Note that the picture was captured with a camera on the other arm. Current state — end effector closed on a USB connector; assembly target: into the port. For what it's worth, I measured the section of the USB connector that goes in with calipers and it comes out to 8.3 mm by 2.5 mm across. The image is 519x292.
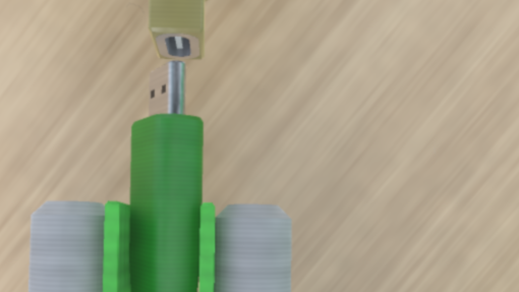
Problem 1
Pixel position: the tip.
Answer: (167, 67)
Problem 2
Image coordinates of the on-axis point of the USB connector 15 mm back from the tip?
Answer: (165, 181)
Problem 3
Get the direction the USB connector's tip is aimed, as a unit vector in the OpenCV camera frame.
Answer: [0.02, -1.00, 0.01]
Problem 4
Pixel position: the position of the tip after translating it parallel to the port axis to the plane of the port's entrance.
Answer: (167, 48)
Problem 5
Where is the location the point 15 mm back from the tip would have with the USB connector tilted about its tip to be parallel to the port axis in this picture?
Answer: (165, 181)
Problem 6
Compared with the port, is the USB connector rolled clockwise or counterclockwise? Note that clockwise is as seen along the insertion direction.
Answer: Clockwise
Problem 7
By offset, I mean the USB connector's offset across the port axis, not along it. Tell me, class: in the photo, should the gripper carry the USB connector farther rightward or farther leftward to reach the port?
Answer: It should carry it farther rightward.
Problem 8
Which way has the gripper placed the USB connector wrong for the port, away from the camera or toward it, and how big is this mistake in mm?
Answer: Away from the camera, 0.8 mm.
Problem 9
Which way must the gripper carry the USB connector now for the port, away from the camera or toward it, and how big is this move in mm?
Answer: Toward the camera, 0.8 mm.
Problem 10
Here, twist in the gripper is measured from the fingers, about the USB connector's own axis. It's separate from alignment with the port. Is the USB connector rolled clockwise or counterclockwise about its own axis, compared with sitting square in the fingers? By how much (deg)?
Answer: 28 degrees clockwise
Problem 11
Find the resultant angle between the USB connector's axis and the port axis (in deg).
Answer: 0
